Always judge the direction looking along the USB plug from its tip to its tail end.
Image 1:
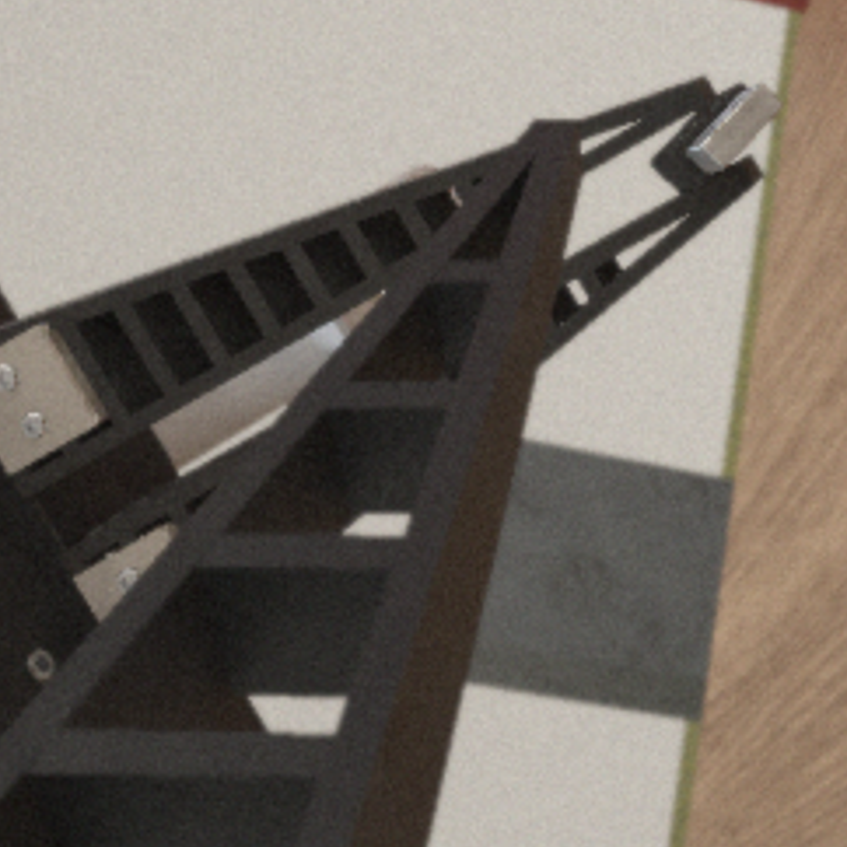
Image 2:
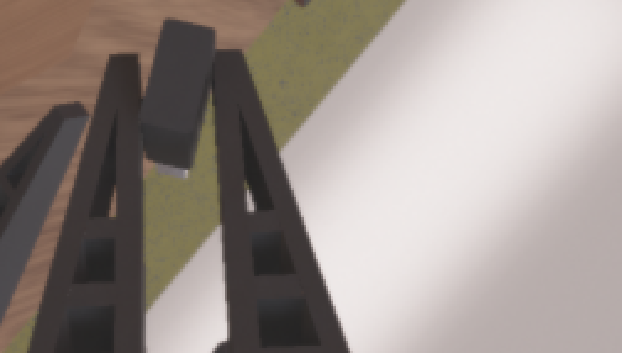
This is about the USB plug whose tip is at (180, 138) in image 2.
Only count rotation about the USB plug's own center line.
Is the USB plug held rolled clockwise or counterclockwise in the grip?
Counterclockwise
